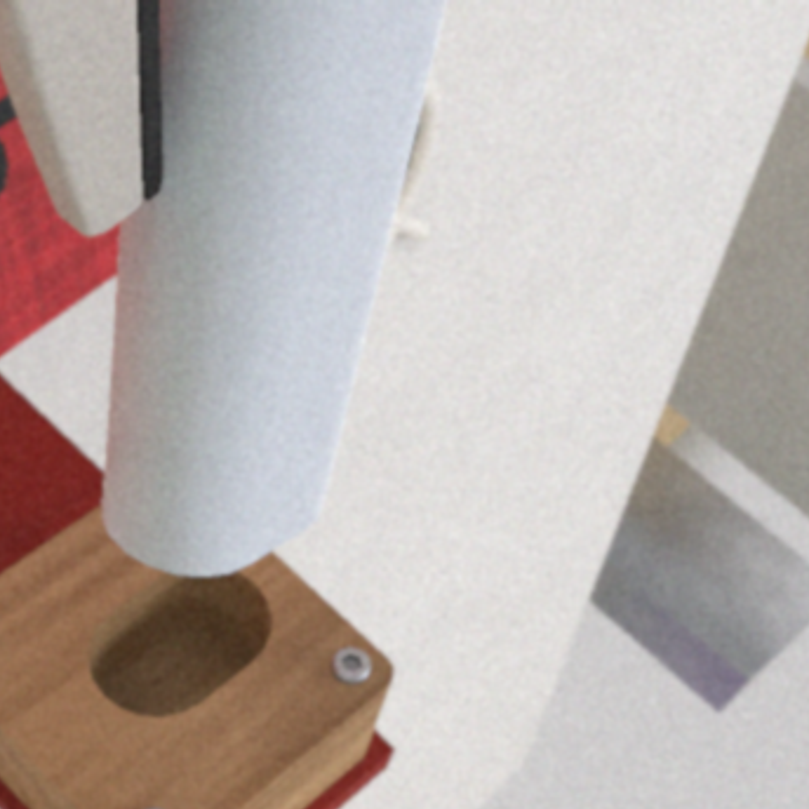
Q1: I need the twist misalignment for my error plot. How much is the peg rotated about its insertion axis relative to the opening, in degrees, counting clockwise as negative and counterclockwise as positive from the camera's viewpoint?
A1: 3°
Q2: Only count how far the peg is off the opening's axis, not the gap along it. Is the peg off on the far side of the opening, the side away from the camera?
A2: No
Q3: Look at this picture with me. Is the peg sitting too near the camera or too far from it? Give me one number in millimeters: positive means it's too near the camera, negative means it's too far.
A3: +3.4 mm
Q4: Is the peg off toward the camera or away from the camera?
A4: toward the camera
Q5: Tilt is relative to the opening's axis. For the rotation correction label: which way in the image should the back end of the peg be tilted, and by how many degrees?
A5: Left, 5°
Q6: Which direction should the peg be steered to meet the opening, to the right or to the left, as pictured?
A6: It should be steered to the left.
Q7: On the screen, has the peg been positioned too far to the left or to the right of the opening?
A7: It has been positioned too far to the right.
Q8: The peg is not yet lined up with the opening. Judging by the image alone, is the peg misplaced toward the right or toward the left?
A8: Toward the right
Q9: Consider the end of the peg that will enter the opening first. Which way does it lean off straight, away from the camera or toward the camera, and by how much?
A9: Toward the camera, 15°
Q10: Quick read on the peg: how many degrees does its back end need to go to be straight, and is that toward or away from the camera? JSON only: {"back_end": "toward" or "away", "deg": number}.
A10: {"back_end": "toward", "deg": 15}
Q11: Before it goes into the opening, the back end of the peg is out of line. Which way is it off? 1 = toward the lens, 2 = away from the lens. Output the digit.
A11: 2
